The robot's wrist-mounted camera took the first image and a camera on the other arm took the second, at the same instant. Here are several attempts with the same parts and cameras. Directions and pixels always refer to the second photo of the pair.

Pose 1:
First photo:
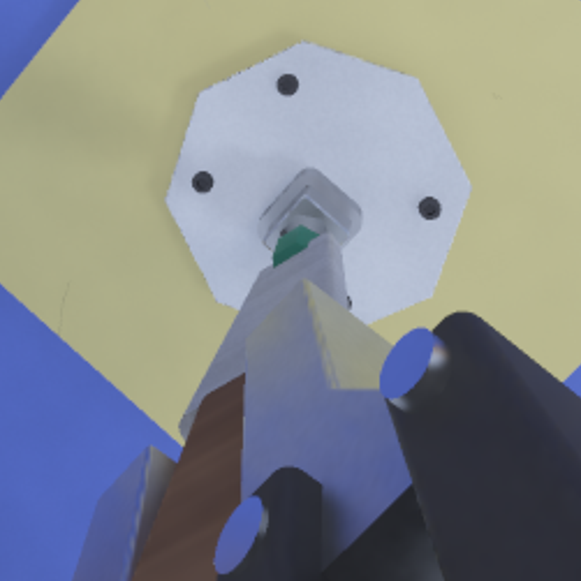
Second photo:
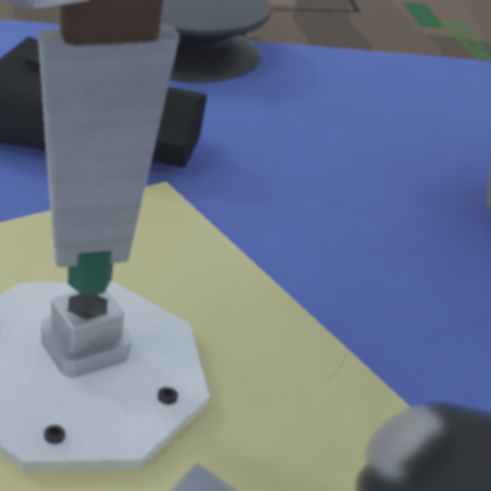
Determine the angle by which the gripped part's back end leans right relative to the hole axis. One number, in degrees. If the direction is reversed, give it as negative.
0
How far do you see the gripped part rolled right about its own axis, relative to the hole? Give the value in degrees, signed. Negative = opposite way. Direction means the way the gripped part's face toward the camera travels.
-16
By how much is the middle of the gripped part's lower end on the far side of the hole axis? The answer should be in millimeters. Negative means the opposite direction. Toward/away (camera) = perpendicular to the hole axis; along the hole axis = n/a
0
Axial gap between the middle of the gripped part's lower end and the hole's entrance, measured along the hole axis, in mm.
6 mm

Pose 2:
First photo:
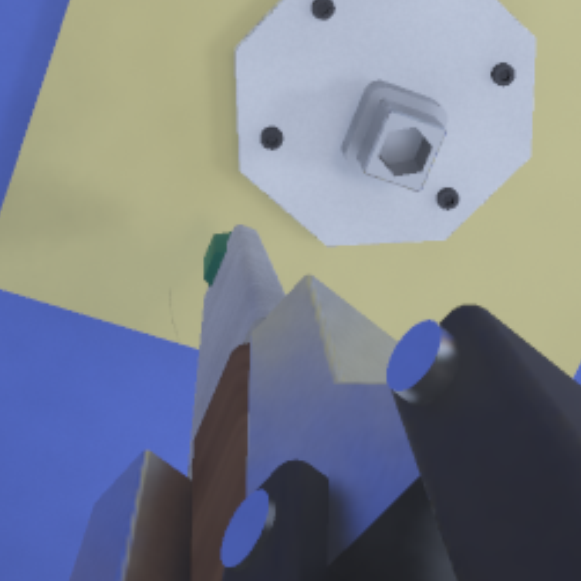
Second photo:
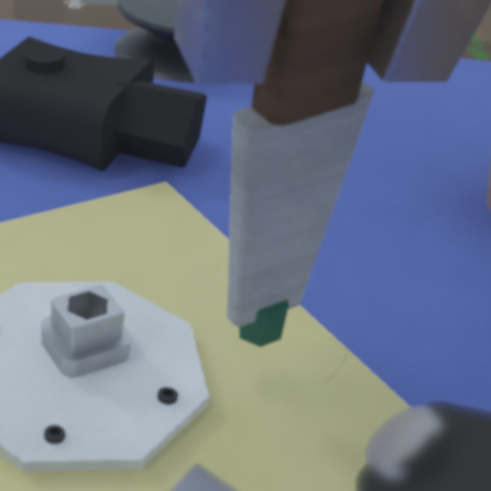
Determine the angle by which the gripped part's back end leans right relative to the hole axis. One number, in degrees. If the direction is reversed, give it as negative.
-5
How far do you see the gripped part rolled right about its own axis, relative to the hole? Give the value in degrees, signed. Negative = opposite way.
-3
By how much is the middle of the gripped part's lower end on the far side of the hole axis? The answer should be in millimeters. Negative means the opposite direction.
0
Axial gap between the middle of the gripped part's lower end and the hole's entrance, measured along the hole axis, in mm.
1 mm

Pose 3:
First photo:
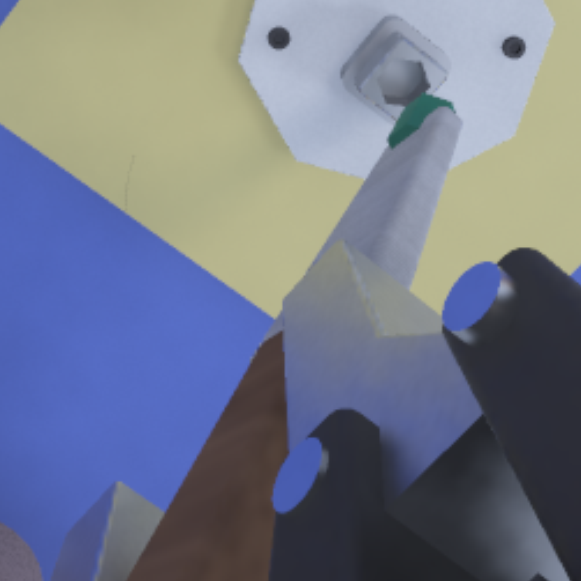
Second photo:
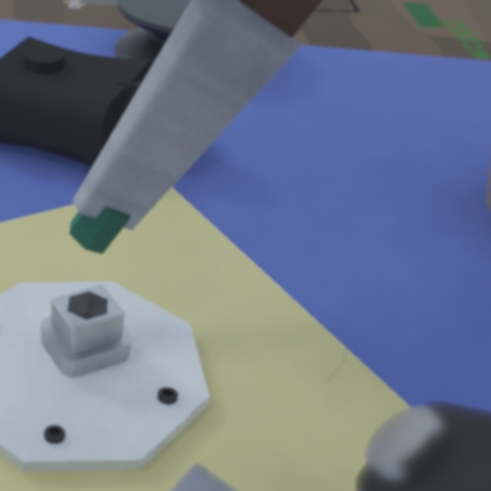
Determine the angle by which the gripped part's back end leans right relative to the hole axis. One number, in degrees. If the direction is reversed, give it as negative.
31
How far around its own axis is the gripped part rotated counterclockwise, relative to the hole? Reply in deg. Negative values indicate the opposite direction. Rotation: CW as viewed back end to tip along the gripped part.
-2
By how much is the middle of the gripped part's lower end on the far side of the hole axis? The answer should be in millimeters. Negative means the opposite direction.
2
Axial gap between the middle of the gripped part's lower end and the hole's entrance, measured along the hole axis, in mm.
14 mm

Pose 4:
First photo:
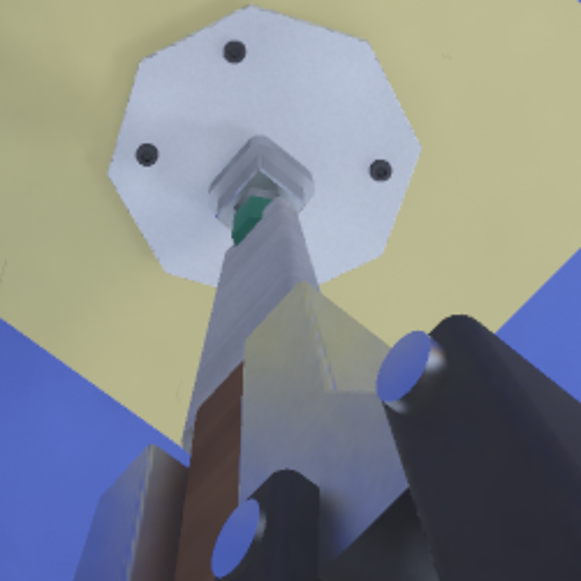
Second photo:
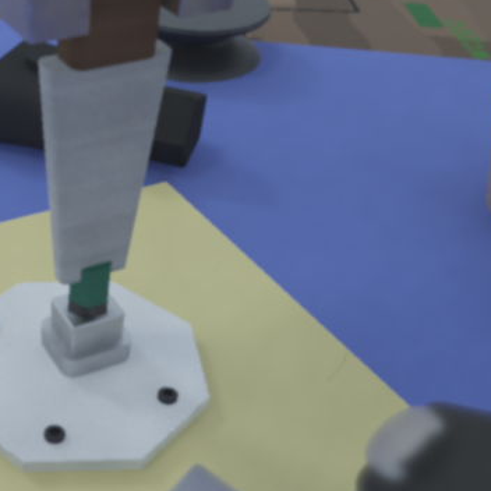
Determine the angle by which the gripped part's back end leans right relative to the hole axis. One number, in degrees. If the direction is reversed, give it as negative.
0
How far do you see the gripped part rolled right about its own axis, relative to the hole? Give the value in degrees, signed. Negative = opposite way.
0
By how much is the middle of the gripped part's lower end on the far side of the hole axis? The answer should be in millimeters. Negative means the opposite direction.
0
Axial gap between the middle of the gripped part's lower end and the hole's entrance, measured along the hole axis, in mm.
3 mm

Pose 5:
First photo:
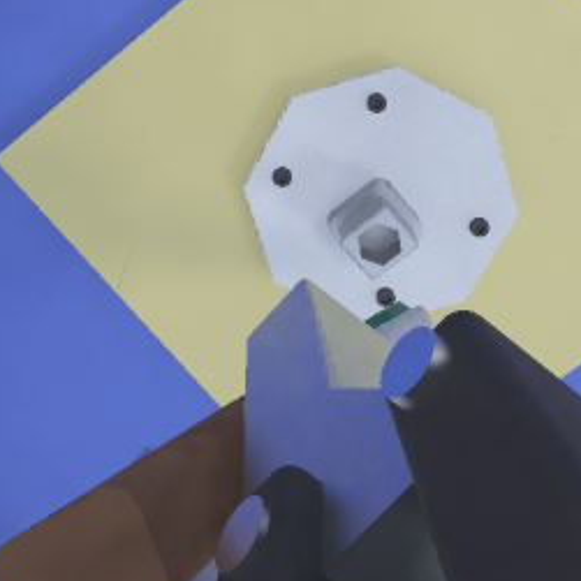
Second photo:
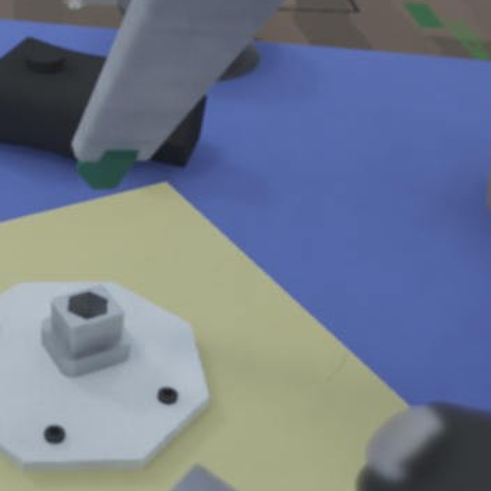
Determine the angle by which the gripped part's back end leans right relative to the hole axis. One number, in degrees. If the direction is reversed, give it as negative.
20
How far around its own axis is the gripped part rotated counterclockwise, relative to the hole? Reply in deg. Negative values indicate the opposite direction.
-5
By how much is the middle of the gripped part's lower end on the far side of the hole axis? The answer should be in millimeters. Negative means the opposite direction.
2
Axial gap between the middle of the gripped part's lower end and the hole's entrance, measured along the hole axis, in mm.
29 mm

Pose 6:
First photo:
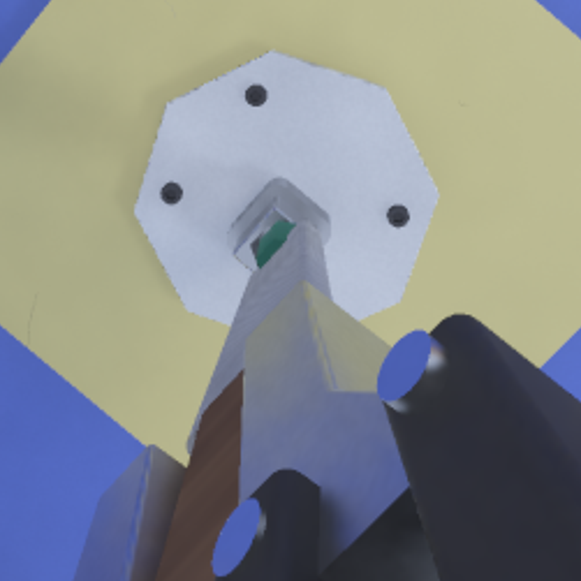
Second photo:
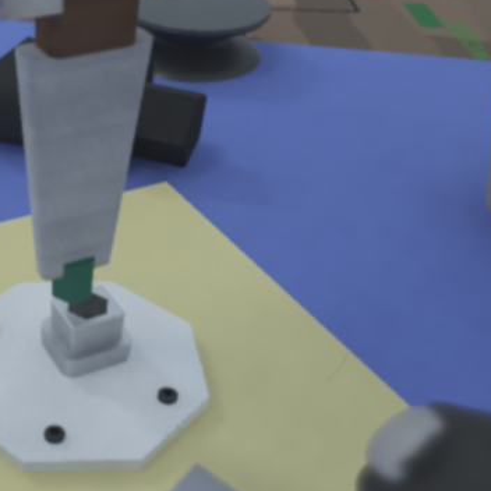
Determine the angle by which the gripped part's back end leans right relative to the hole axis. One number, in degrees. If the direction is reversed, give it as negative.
0
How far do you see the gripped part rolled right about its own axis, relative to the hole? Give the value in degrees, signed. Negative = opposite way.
0
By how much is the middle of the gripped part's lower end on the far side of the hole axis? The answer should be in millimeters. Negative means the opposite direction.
-2
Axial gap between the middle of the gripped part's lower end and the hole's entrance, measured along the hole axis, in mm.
5 mm
